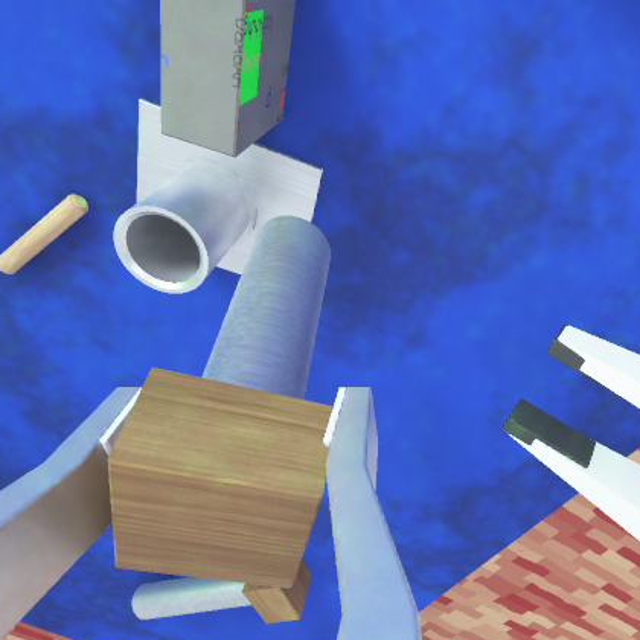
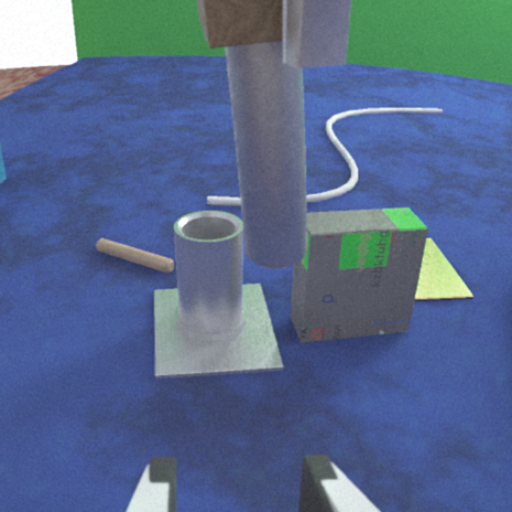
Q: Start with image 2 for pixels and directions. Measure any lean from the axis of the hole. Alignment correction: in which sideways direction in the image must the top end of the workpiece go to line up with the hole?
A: Right
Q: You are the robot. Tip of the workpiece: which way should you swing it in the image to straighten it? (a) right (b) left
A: b
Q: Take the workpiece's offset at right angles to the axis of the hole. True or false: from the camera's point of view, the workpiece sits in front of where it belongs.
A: True
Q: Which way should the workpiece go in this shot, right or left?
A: It should go left.
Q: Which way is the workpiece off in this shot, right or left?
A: It's off to the right.
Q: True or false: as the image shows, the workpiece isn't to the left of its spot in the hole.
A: True
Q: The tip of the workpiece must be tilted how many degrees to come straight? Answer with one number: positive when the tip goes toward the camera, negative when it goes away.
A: +7°
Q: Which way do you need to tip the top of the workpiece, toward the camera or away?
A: away
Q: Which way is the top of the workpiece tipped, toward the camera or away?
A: toward
